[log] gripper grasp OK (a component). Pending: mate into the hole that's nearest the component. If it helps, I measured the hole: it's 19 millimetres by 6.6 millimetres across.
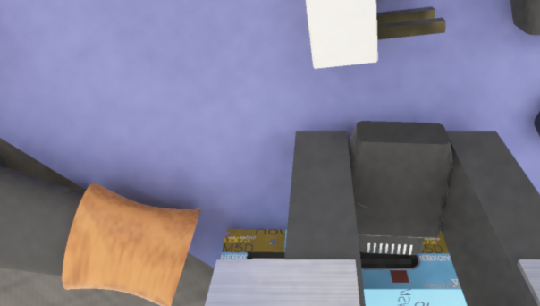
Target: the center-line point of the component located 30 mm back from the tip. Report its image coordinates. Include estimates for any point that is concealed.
[398, 157]
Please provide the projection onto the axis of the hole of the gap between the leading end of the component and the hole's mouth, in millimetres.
5 mm
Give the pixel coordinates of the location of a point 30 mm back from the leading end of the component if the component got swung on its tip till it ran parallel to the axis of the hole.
[403, 158]
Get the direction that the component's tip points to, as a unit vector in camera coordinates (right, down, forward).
[0.00, 0.85, 0.52]
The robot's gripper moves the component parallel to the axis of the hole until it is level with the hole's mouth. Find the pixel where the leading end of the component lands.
[385, 258]
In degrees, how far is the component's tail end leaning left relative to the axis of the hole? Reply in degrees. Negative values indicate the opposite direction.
2
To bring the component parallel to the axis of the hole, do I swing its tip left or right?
Left
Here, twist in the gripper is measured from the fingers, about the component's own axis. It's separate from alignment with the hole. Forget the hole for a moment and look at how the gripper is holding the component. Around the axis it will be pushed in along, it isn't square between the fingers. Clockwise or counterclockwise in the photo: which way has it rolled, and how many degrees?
clockwise, 3 degrees
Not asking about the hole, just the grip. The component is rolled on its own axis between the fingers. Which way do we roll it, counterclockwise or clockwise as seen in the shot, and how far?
Counterclockwise, 3°
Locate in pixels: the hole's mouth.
[385, 259]
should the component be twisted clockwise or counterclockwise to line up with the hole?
counterclockwise
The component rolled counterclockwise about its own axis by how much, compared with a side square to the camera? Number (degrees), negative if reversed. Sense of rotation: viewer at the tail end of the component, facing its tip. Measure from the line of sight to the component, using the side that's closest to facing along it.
9
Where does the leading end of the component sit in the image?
[388, 245]
